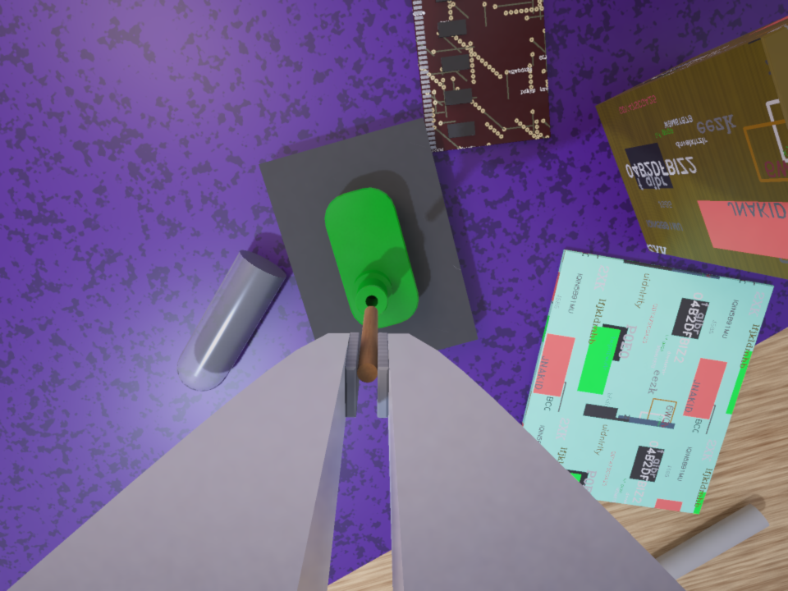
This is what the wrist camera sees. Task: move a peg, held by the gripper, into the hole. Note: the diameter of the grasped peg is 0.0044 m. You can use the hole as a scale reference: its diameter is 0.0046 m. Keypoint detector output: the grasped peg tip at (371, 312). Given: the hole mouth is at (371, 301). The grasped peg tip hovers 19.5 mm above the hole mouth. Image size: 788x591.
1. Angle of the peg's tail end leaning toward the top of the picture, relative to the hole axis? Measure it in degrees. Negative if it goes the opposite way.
0
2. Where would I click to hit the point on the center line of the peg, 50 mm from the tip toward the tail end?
(367, 365)
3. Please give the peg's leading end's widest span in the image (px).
14 px
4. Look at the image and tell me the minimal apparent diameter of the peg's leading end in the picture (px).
13 px
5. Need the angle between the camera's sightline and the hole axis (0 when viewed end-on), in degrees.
12 deg
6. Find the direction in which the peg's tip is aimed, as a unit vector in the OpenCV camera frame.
[-0.03, -0.20, 0.98]
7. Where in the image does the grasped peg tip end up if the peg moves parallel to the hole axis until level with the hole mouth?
(372, 299)
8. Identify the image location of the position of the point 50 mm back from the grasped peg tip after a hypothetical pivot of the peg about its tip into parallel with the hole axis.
(367, 365)
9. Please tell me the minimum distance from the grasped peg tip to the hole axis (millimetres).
0.6 mm
